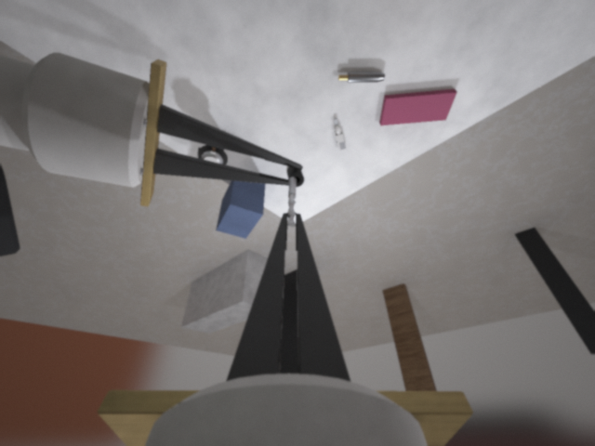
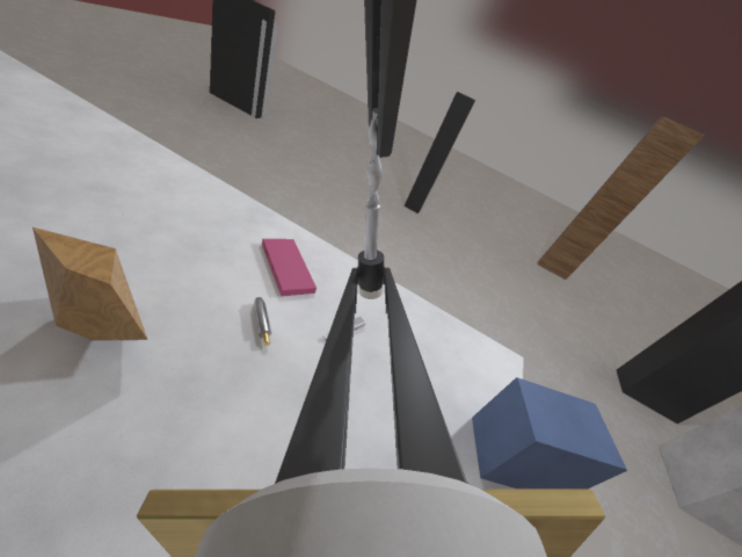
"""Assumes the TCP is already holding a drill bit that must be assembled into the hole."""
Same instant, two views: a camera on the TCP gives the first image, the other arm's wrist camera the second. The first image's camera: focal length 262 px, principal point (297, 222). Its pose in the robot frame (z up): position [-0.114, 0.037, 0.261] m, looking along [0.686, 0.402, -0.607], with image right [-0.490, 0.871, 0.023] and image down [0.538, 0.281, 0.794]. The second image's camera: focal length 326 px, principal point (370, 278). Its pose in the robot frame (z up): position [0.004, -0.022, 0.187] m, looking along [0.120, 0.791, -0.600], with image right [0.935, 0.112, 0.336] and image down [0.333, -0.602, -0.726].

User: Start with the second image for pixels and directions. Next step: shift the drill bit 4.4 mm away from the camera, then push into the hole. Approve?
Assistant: Not yet. Swing the drill bit's tail end 7° away from the camera, pivoting on its leading end. Then make that move, and slide it straight in.
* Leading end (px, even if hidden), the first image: (292, 180)
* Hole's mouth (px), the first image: (296, 180)
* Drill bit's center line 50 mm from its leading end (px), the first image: (291, 210)
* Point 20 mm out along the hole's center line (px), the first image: (299, 190)
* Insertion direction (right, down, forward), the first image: [-0.13, -0.55, 0.82]
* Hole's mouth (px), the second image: (371, 256)
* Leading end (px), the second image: (370, 256)
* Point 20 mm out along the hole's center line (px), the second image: (371, 222)
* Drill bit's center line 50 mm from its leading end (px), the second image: (374, 161)
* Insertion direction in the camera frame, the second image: [0.00, 0.76, 0.65]
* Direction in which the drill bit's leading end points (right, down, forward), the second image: [-0.03, 0.67, 0.74]
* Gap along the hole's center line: 3.3 mm
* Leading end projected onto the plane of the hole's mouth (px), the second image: (370, 262)
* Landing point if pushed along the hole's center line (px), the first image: (292, 178)
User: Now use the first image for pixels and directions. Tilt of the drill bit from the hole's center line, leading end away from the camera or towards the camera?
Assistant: Away
